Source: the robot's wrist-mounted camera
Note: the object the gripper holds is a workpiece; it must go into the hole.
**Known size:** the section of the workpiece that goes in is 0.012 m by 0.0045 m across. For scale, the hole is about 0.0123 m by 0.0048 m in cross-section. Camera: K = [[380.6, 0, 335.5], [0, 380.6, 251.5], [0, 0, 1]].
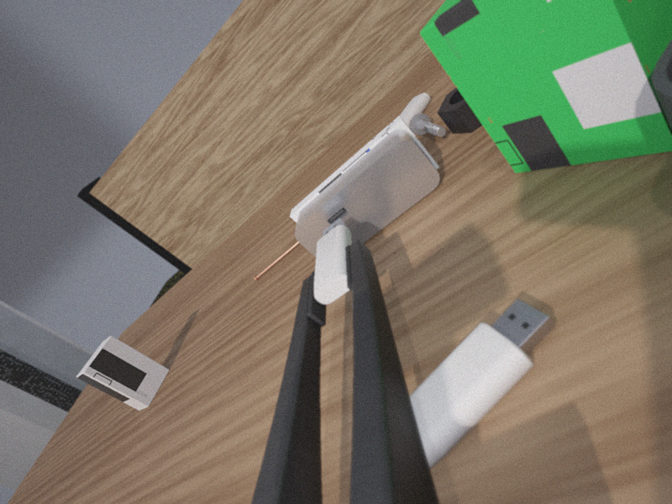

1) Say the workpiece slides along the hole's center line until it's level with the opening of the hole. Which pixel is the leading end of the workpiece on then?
[333, 218]
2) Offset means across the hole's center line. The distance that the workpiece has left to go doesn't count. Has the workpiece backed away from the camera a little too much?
Yes
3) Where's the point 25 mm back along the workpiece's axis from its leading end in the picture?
[333, 252]
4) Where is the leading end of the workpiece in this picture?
[333, 227]
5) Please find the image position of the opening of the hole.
[337, 216]
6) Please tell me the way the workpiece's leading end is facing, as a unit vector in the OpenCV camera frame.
[0.00, -0.53, 0.85]
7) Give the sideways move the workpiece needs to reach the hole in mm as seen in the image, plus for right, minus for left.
+2.2 mm
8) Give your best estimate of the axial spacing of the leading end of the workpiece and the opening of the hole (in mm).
10.0
